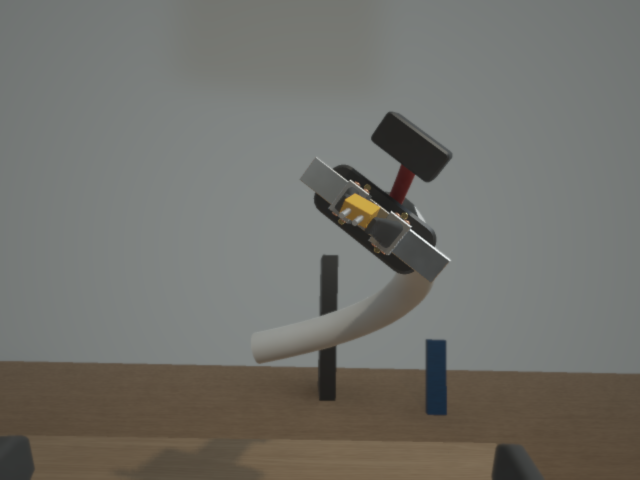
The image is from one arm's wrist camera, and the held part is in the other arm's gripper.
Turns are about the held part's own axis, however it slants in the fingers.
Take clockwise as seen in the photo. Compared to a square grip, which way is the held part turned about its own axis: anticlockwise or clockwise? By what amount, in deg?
anticlockwise, 8.9°
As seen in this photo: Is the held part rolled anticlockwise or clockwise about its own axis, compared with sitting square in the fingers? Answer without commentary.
anticlockwise
